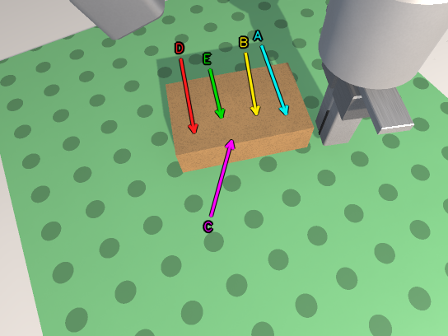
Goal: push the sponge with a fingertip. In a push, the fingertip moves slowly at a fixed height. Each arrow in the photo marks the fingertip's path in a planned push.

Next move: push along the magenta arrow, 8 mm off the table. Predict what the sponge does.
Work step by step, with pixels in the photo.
The push goes from (211, 215) to (231, 141).
In the photo, it goes mostly up.
The center of mass is at (236, 116). Projected to the push's height, it's at (237, 120).
The push's line passes through the center of mass.
Pushing up, through the center of mass, slides it with almost no turn.
Answer: It slides along with almost no turn.
